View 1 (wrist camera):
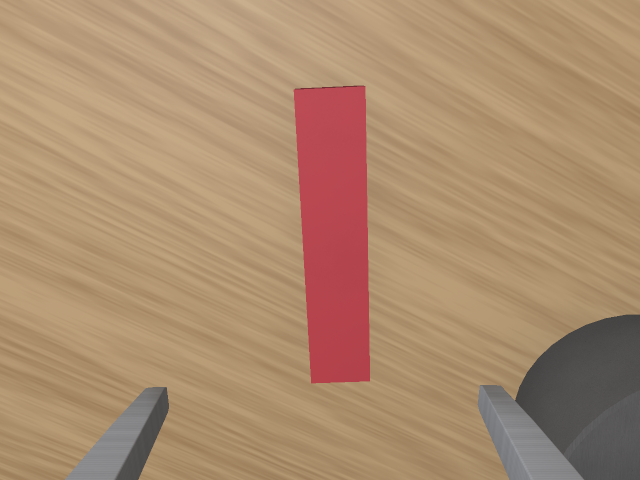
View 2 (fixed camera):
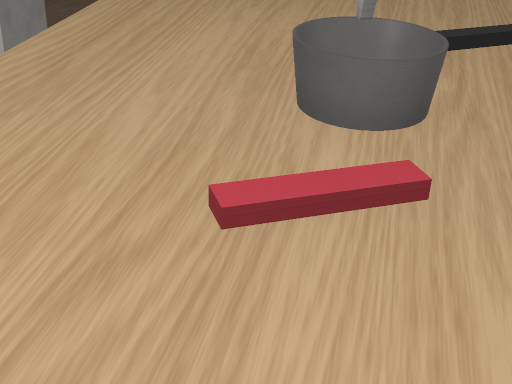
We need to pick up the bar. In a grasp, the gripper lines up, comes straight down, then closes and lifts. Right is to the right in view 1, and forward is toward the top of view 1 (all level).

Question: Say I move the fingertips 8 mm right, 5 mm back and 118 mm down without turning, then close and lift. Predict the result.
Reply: The fingers miss it, and close on air.

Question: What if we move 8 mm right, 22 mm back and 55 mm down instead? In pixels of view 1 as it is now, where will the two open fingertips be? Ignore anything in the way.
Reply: [237, 357] and [452, 355]
